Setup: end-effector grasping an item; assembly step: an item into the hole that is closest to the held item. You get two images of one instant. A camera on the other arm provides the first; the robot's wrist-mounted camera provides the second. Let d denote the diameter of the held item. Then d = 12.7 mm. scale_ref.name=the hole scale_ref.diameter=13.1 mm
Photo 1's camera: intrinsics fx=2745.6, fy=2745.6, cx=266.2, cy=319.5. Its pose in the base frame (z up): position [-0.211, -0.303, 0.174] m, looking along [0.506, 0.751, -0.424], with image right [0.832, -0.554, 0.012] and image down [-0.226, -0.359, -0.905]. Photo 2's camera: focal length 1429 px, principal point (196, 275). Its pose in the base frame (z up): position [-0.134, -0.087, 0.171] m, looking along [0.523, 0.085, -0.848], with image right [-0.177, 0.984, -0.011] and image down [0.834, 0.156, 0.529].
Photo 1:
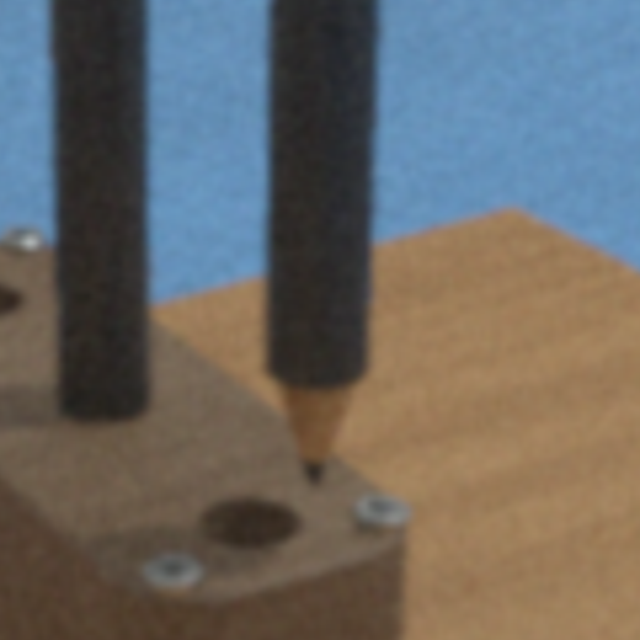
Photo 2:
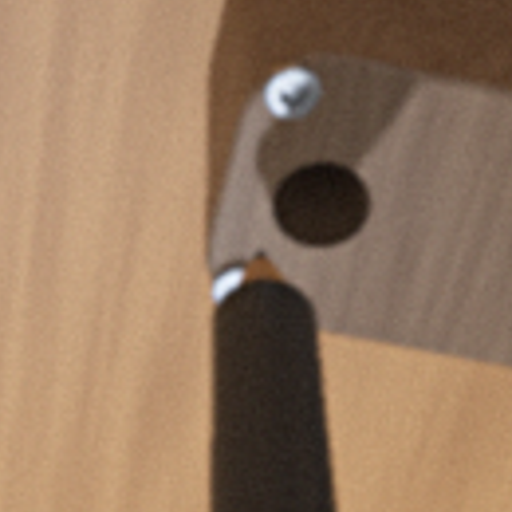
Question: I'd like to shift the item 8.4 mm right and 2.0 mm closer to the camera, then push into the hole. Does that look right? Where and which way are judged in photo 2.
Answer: Yes. It's already straight, so go ahead.
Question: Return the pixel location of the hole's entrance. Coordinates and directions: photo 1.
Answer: (250, 522)
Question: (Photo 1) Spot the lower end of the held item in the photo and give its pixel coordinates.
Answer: (314, 483)
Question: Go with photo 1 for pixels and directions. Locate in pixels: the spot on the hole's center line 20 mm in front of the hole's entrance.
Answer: (251, 377)
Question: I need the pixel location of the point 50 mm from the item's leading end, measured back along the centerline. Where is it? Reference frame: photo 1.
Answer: (322, 95)
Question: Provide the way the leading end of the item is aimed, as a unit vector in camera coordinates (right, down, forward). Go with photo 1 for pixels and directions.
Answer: [-0.01, 0.91, 0.42]
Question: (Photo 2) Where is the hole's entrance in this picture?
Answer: (321, 205)
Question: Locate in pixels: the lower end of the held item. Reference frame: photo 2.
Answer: (260, 254)
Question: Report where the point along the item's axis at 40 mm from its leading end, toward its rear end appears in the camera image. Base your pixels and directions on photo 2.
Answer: (270, 454)
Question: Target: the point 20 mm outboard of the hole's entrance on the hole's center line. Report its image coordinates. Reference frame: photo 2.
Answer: (331, 288)
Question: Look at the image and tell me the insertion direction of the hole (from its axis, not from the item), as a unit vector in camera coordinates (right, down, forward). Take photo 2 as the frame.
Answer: [0.01, -0.53, 0.85]
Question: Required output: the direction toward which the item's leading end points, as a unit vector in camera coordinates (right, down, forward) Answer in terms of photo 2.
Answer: [0.01, -0.53, 0.85]
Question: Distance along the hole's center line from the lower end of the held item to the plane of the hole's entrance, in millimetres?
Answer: 7.6 mm
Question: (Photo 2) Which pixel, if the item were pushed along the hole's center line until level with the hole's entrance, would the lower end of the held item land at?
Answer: (258, 224)
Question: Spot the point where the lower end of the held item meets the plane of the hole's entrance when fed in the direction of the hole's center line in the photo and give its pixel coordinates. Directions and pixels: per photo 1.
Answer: (312, 538)
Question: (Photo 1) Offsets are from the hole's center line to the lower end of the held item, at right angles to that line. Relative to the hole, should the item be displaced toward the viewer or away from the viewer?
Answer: Away from the viewer
